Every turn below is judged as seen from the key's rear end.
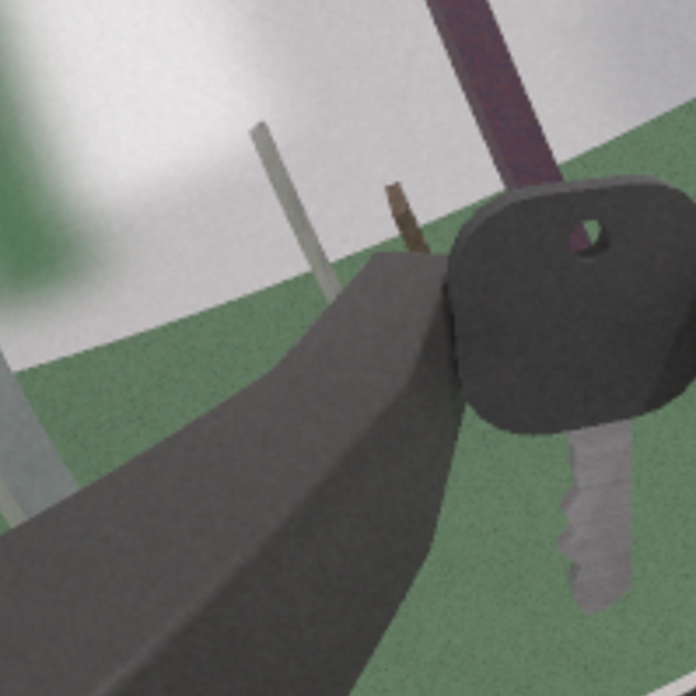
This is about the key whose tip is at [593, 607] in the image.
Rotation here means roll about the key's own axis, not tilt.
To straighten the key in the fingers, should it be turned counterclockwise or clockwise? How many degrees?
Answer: 18° clockwise

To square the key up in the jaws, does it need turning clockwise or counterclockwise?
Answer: Clockwise
